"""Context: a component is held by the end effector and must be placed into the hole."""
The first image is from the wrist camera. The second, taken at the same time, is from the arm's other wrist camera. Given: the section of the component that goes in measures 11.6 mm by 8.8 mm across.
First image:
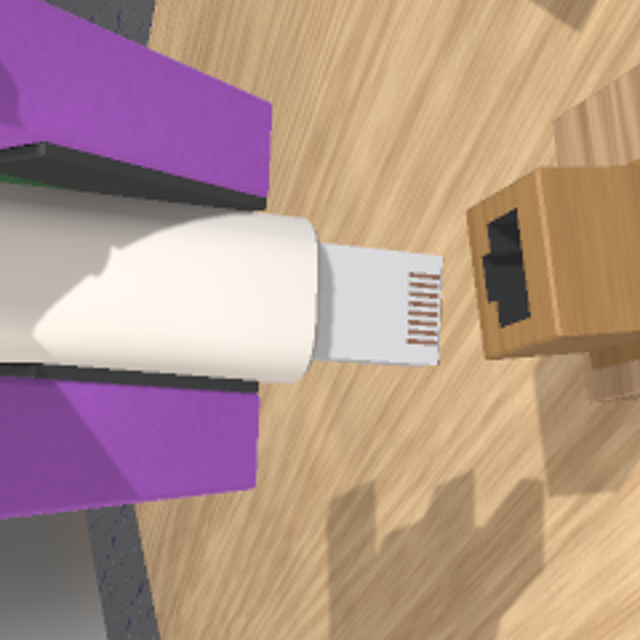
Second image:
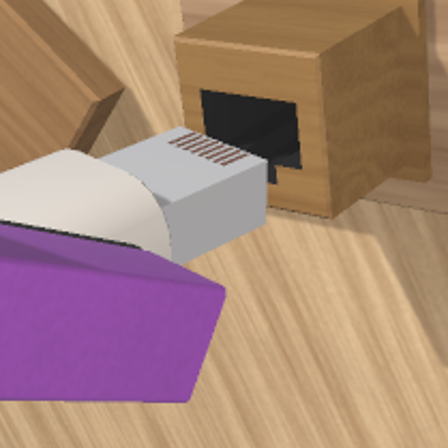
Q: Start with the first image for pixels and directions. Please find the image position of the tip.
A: [428, 312]

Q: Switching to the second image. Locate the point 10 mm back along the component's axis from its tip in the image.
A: [149, 206]

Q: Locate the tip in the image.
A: [224, 173]

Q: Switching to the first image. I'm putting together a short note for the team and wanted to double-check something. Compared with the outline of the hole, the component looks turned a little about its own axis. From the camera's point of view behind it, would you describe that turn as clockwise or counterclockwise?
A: Clockwise

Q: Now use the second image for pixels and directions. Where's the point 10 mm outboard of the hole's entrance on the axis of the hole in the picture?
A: [192, 164]

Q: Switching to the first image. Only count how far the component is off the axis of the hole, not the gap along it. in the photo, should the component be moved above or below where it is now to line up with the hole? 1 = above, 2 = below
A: 1

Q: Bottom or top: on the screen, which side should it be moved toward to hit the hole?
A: top

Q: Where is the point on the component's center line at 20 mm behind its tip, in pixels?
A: [253, 297]

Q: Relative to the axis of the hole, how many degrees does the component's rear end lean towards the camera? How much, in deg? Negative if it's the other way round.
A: 1.8

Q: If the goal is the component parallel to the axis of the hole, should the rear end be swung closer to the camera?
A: no

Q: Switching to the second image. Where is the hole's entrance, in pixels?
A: [250, 129]

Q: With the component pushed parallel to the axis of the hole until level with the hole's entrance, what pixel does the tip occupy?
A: [284, 135]

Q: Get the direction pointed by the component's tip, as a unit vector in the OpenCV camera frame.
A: [0.69, -0.41, 0.60]

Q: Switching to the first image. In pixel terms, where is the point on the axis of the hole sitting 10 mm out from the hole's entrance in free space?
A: [427, 273]

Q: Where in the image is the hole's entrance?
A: [508, 269]

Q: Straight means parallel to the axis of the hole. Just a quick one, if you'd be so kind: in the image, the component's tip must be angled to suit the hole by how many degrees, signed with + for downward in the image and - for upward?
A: -7.7°

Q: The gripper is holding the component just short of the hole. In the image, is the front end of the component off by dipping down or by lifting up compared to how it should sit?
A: down

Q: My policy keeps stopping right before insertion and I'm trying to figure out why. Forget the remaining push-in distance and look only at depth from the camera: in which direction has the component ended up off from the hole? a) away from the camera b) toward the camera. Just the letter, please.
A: b

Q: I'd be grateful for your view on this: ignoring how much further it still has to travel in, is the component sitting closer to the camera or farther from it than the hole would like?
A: closer

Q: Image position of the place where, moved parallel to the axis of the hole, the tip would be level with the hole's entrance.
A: [512, 307]

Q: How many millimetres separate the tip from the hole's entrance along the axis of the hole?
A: 10.5 mm
